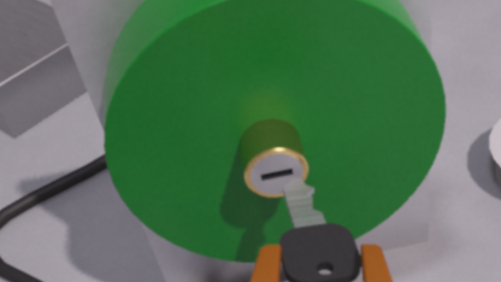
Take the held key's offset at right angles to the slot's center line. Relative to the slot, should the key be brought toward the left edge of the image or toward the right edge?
It should be brought toward the left edge.

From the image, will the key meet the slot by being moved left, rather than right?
Yes

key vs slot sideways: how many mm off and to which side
4.5 mm, right

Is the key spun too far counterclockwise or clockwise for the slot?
Clockwise

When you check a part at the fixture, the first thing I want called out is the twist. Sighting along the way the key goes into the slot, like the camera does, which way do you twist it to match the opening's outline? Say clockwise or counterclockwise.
counterclockwise

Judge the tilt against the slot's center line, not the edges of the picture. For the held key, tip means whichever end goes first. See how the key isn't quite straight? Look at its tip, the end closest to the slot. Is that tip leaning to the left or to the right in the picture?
Left

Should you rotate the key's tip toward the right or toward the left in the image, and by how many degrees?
Toward the right, 2°

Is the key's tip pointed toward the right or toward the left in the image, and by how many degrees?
Toward the left, 2°

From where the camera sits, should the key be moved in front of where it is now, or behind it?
in front
